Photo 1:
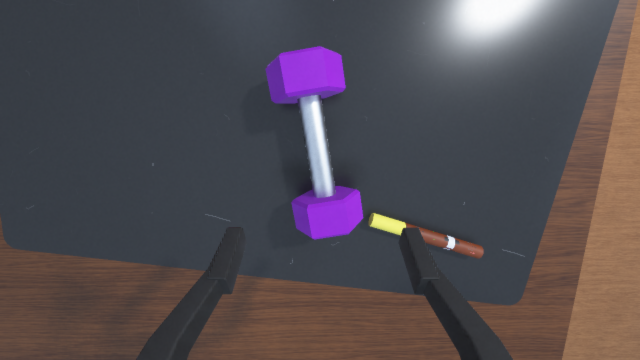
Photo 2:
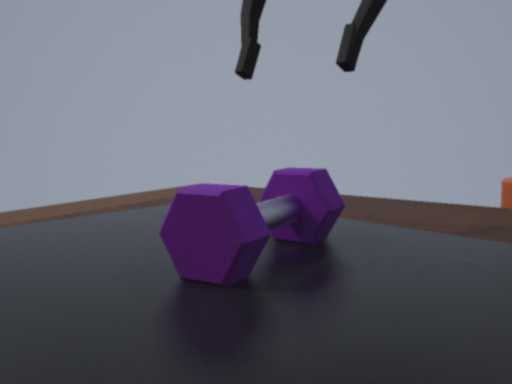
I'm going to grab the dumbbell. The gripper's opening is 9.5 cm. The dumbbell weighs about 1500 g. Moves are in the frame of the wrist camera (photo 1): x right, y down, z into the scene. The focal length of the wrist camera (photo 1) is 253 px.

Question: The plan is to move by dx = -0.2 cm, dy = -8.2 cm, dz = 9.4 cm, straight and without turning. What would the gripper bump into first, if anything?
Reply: Nothing

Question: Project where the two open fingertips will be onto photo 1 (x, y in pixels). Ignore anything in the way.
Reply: (271, 130) and (367, 131)

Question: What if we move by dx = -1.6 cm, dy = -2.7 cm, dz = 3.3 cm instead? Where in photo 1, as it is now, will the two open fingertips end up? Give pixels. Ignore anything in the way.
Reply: (236, 188) and (364, 188)

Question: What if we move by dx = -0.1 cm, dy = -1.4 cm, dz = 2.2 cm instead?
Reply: (252, 208) and (387, 208)

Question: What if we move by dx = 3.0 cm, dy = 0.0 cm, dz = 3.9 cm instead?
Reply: (300, 224) and (423, 224)

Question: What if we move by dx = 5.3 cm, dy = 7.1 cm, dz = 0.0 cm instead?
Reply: (332, 351) and (487, 351)

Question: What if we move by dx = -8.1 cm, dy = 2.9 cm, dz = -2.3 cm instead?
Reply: (75, 300) and (258, 300)

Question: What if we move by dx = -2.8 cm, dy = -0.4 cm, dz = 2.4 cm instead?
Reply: (215, 222) and (349, 222)

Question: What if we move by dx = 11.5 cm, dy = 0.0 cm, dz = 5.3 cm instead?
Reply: (403, 221) and (518, 221)
